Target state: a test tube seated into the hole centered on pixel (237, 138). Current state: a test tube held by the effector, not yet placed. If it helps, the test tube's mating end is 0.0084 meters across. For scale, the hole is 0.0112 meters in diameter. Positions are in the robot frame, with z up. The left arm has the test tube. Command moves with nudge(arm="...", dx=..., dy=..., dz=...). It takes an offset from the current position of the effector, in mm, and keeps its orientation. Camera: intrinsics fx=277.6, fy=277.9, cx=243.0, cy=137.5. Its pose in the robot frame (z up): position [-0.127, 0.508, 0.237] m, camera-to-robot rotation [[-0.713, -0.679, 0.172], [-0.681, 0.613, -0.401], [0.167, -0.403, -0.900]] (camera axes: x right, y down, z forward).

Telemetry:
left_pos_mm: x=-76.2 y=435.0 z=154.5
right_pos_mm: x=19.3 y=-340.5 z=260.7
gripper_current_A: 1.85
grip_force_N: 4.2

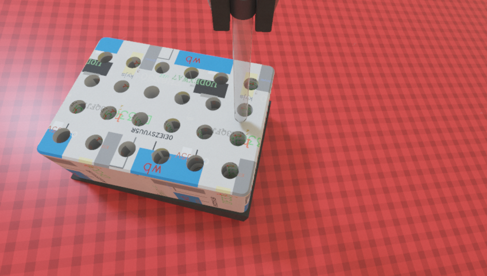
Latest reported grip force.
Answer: 4.2 N
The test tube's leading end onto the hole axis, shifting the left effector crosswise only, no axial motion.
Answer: nudge(arm="left", dx=-7.1, dy=10.1, dz=0.1)
